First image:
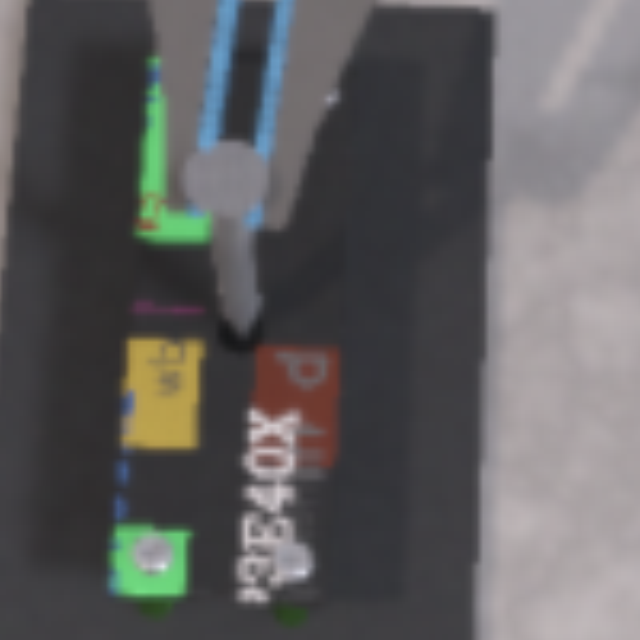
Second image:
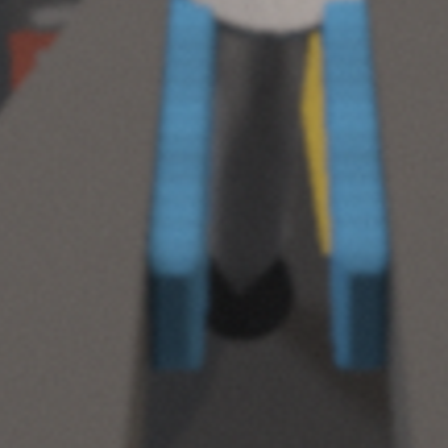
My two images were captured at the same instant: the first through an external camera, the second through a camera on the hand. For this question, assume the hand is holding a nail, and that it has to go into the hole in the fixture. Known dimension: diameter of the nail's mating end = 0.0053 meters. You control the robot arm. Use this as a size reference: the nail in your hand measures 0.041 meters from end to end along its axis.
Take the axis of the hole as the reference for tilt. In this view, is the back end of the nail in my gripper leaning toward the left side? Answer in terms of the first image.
Yes
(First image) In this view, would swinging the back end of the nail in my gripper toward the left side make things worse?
Yes
